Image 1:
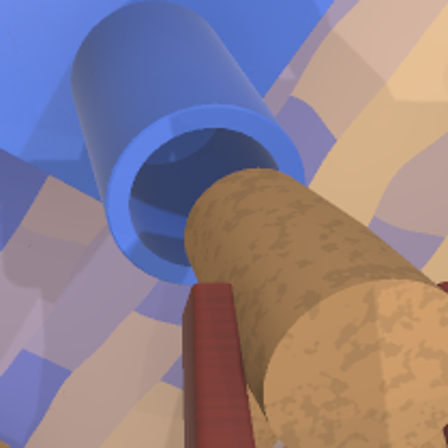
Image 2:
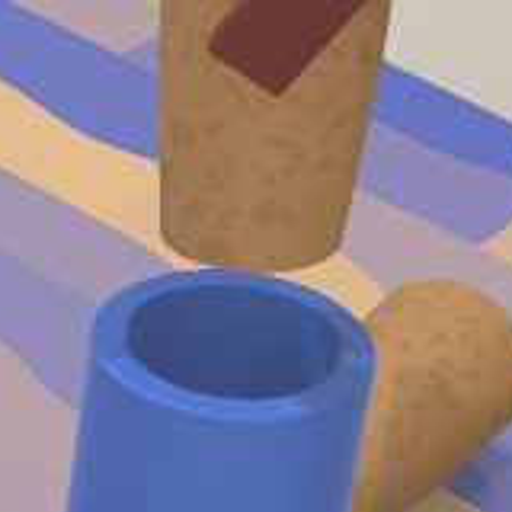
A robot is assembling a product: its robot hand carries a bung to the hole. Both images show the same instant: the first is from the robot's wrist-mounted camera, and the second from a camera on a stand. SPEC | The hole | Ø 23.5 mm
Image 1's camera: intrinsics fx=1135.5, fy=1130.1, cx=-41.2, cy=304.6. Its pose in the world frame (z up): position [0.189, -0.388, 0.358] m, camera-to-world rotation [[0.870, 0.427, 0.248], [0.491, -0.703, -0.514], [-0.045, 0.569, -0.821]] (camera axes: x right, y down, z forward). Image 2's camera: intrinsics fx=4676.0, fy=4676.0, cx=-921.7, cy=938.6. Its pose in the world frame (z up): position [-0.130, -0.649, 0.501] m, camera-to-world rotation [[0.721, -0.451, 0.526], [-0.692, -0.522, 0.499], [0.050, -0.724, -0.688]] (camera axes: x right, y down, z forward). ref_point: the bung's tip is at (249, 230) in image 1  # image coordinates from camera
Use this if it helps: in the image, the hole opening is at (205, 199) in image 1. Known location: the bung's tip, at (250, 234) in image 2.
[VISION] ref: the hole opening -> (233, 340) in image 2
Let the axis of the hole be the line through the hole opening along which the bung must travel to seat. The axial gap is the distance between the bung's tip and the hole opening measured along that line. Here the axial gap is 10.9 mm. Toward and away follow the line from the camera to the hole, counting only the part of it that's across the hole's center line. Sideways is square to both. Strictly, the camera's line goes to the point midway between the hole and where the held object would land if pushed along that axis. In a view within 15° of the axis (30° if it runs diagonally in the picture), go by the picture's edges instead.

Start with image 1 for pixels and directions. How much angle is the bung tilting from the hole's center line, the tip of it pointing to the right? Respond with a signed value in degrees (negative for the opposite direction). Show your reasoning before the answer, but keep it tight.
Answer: Tip at (249, 230)
30 mm back along its center line: (328, 326)
If it were straight, that would be at (304, 337)
The difference has a component of 26.1 px to the right
At about 8.51 px/mm, that's 26.1 / 8.51 = 3.1 mm
Its back end leans asin(3.1 / 30) = 6° that way, so its tip points to the left
Final answer: -6
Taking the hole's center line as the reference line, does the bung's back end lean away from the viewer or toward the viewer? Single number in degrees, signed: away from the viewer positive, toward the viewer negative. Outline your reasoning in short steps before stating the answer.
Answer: If it were straight, the bung would be seen about 29° from end-on
It's seen about 30° from end-on
Its back end leans 30 - 29 = 1° away from the viewer, so its tip points toward the viewer
Final answer: +1
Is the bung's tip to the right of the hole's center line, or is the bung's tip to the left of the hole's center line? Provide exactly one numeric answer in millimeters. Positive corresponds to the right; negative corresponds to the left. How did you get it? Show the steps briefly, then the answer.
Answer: Tip at (249, 230), hole at (205, 199)
Gap along the axis ≈ 10.9 mm
Pushed straight in, it lands at (233, 199)
Its miss has a component of 24.9 px to the right
Scale that way ≈ 6.71 px/mm
Offset = 24.9 / 6.71 = 3.7 mm
Final answer: +3.7
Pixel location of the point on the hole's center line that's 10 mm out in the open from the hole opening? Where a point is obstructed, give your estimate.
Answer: (218, 228)
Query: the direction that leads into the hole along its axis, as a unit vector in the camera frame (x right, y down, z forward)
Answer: [0.00, -0.49, 0.87]
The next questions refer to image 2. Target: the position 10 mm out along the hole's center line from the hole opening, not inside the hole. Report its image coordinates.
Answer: (245, 261)
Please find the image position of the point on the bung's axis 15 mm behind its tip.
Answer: (264, 105)
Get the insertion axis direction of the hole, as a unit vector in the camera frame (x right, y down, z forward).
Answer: [0.02, 0.77, 0.63]
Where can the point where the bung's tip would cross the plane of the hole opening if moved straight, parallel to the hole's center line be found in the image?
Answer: (236, 320)
